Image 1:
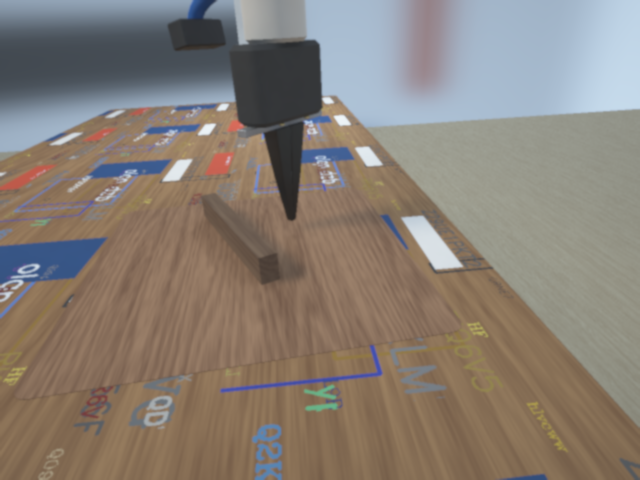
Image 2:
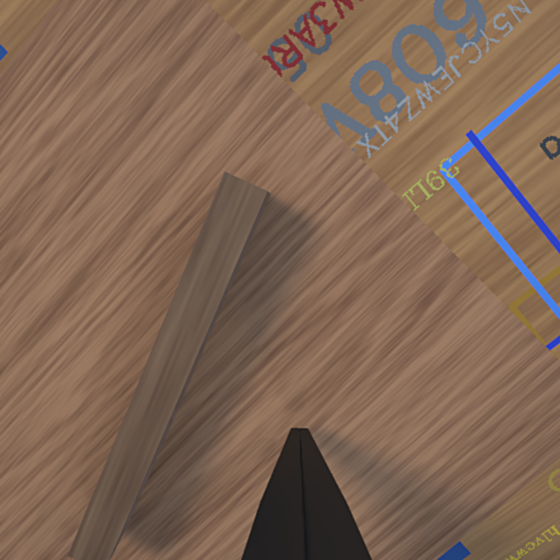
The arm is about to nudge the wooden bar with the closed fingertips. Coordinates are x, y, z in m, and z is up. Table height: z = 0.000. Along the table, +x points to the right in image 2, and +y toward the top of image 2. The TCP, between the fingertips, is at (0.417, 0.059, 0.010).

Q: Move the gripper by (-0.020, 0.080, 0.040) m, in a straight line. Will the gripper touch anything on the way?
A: No
